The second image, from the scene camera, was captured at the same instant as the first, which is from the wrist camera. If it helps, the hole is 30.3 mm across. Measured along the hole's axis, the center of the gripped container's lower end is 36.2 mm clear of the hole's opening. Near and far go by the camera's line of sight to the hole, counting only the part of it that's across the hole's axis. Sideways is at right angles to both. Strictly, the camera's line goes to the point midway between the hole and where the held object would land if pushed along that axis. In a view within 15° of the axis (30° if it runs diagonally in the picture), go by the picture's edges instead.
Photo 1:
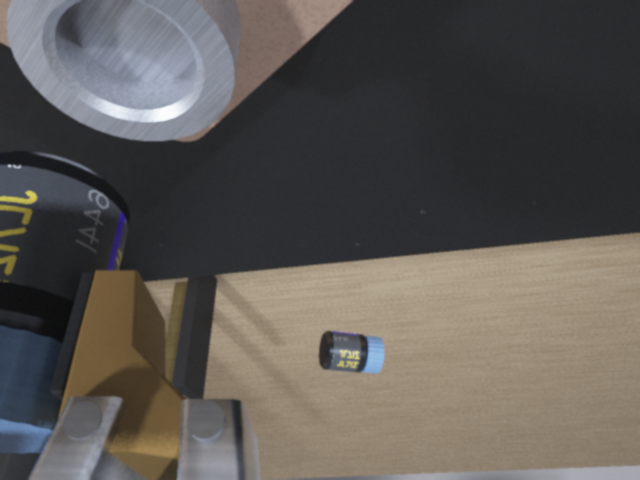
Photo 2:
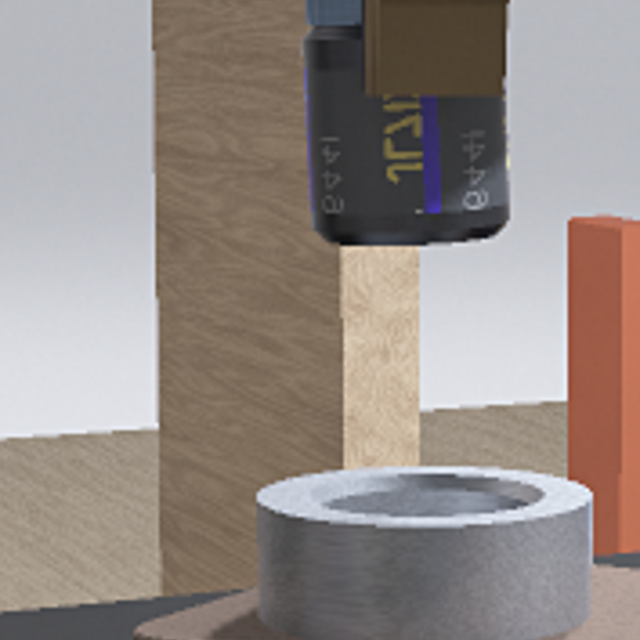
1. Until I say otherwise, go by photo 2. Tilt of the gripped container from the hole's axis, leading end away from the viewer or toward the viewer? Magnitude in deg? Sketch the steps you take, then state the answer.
If it were straight, the gripped container would be seen about 85° from end-on
It's seen about 85° from end-on
Its back end leans 85 - 85 = 0°
Final answer: 0°
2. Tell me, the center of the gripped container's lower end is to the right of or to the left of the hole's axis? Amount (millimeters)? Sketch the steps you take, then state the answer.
Leading end at (411, 237), hole at (425, 494)
Gap along the axis ≈ 36.2 mm
Pushed straight in, it lands at (412, 486)
Its miss has a component of 13.1 px to the left
Scale that way ≈ 6.97 px/mm
Offset = 13.1 / 6.97 = 1.9 mm
Final answer: Left, 1.9 mm
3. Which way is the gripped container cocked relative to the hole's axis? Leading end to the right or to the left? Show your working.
Leading end at (411, 237)
10 mm back along its center line: (408, 167)
If it were straight, that would be at (411, 167)
The difference has a component of 2.9 px to the left
At about 7.02 px/mm, that's 2.9 / 7.02 = 0.4 mm
Its back end leans asin(0.4 / 10) = 2° that way, so its leading end points to the right
Final answer: Right
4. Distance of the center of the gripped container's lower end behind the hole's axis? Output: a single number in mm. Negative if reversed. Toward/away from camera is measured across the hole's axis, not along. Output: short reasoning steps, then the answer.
Photo 2: leading end at (411, 237), hole at (425, 494)
Photo 1: leading end at (52, 194), hole at (126, 64)
Let g be the gap along the axis, d the offset away from photo 2's camera, and s the offset to the right in photo 2
s ≈ -1.9 mm
In photo 2 it looks 36.8 mm out along the axis: 0.98 g + 0.18 d = 36.8
In photo 1 it looks -5.6 mm across the axis (right is positive): -0.96 d - 0.29 s = -5.6
Solving: g = 36.4 mm, d = 6.4 mm
Final answer: 6.4
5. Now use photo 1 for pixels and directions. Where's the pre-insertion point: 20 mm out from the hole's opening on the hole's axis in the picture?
(106, 129)
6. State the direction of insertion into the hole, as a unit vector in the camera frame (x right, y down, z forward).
[0.00, -0.83, 0.56]
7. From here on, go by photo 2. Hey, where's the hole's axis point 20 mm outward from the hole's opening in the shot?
(424, 355)
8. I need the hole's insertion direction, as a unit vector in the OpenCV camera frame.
[-0.01, 0.99, 0.13]
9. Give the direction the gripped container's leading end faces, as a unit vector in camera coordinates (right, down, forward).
[0.03, 0.99, 0.14]
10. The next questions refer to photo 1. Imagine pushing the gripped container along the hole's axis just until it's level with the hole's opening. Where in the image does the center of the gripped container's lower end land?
(96, 66)
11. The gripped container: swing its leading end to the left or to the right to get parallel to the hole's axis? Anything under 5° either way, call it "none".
none
